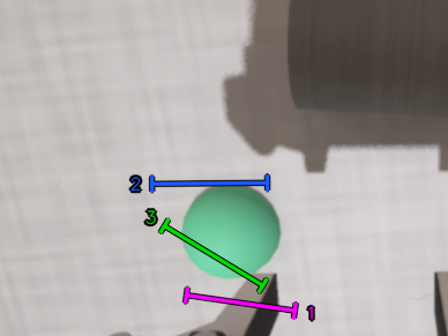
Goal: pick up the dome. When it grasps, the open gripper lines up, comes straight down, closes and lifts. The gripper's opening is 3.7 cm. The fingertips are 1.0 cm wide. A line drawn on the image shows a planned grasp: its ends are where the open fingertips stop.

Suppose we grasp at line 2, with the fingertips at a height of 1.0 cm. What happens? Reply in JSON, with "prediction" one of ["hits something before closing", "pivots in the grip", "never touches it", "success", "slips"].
{"prediction": "never touches it"}
